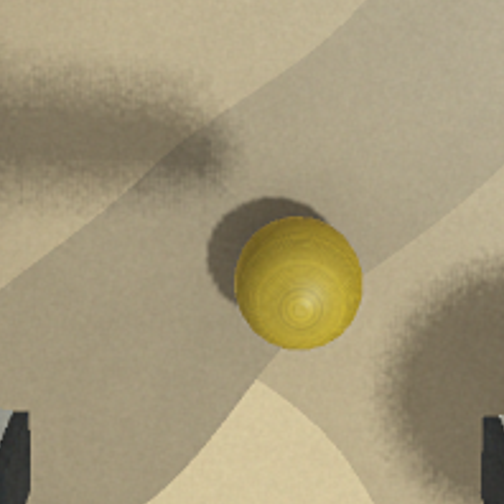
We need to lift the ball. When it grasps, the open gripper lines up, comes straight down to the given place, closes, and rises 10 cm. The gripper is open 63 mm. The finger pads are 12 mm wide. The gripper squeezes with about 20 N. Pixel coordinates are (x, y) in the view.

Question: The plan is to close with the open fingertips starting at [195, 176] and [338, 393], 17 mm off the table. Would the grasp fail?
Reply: No
